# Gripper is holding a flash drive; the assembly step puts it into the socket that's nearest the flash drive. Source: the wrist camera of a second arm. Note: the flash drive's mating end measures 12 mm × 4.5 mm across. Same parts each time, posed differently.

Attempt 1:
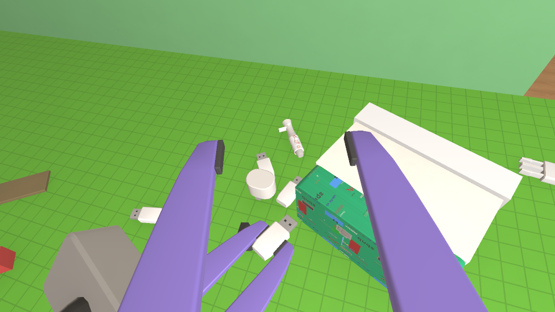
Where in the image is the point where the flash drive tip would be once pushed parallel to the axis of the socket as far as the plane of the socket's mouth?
[305, 205]

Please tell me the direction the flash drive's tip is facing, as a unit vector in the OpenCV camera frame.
[0.69, -0.59, 0.42]

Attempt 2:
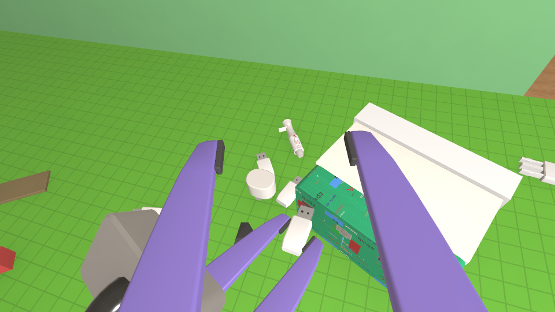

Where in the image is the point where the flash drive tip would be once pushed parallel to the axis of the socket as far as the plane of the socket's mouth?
[309, 205]

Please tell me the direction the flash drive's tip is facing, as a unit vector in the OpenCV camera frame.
[0.39, -0.75, 0.53]
